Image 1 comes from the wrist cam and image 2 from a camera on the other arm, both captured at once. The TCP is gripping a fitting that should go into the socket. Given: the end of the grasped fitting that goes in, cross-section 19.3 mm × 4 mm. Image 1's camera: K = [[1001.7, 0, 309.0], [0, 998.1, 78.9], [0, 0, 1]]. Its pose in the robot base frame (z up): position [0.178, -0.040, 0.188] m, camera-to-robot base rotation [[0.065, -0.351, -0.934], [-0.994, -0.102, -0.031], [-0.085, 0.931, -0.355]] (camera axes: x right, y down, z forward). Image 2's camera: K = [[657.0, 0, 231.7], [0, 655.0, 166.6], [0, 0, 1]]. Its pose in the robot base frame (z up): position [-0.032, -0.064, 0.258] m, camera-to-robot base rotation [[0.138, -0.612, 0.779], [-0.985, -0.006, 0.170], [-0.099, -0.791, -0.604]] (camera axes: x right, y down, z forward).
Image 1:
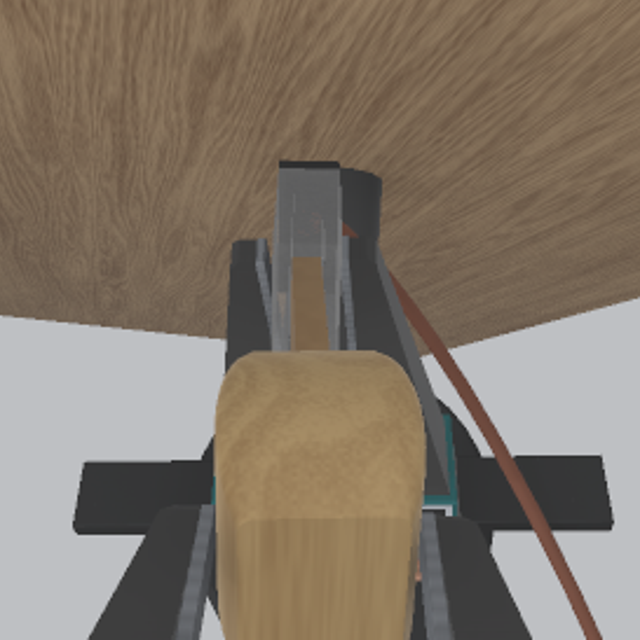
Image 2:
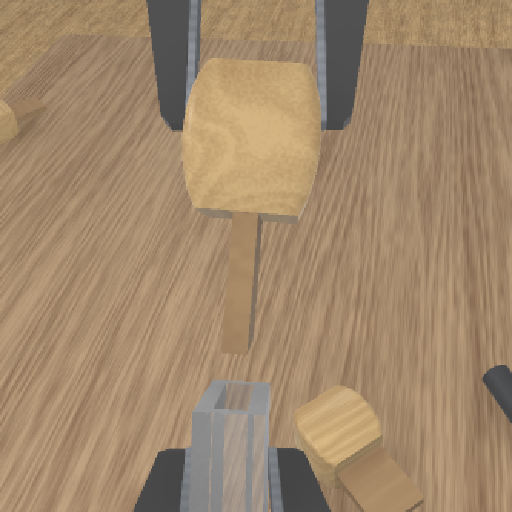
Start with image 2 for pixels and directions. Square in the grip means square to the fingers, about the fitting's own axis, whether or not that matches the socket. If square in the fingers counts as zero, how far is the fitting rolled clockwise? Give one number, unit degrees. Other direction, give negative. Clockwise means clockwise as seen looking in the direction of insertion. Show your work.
Across its leading end, its midline runs from (227, 345) to (249, 347)
Square in the fingers, that would run from (227, 345) to (249, 347)
So it's rolled about 0°
So: 0

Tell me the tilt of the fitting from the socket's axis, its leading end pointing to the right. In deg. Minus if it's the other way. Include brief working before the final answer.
Leading end at (238, 346)
30 mm back along its center line: (253, 169)
If it were straight, that would be at (243, 168)
The difference has a component of 9.4 px to the right
At about 5.78 px/mm, that's 9.4 / 5.78 = 1.6 mm
Its back end leans asin(1.6 / 30) = 3° that way, so its leading end points to the left
So: -3

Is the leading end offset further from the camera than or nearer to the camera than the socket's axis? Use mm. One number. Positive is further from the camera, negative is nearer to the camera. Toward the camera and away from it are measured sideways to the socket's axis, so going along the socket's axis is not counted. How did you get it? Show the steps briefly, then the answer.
Image 2: leading end at (238, 346), socket at (235, 395)
Image 1: leading end at (304, 312), socket at (305, 316)
Let g be the gap along the axis, d the offset away from image 2's camera, and s the offset to the right in image 2
s ≈ 0.2 mm
In image 2 it looks 7.7 mm out along the axis: 0.98 g + 0.19 d = 7.7
In image 1 it looks -0.6 mm out along the axis: 0.59 g - 0.8 d - 0.06 s = -0.6
Solving: g = 6.7 mm, d = 5.7 mm
So: +5.7

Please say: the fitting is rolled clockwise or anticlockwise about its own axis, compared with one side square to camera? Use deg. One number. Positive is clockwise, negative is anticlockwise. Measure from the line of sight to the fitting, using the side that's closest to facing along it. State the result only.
+4
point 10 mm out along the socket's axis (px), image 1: (304, 360)
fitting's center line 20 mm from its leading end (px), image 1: (310, 411)
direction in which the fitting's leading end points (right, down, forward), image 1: [-0.04, -0.39, 0.92]
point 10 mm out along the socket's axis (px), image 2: (237, 330)
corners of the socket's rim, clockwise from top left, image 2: (226, 383), (254, 384), (247, 410), (213, 408)
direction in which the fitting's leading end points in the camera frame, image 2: [-0.08, 0.99, -0.14]
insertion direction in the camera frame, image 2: [-0.03, 0.99, -0.14]
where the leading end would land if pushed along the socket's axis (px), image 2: (237, 388)
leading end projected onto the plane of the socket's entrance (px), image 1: (305, 284)

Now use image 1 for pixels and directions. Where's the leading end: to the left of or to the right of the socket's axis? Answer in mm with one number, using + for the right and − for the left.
-0.2
